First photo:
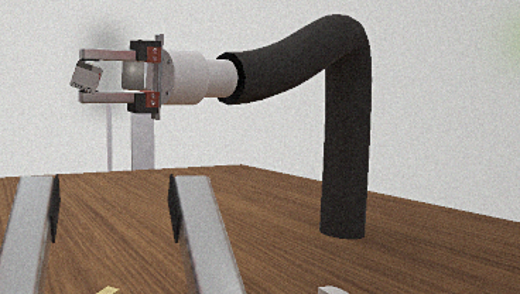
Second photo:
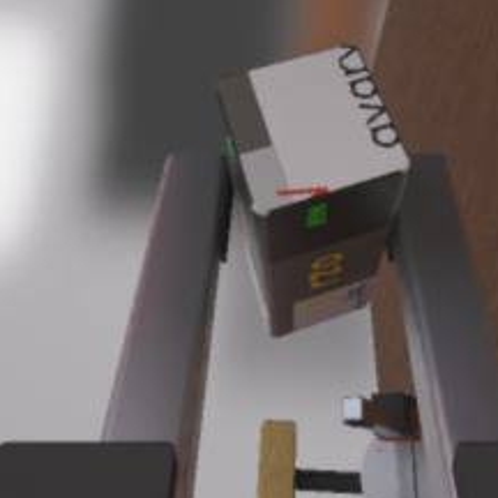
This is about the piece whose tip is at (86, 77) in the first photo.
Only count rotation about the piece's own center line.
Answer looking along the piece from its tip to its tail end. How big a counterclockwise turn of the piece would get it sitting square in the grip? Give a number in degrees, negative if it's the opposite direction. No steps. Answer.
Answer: 18

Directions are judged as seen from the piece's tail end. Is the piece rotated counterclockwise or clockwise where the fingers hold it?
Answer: counterclockwise

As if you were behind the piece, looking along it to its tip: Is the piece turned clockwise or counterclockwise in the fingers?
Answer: counterclockwise

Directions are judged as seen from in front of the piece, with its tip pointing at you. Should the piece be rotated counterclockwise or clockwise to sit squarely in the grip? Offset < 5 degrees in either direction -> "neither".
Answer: counterclockwise
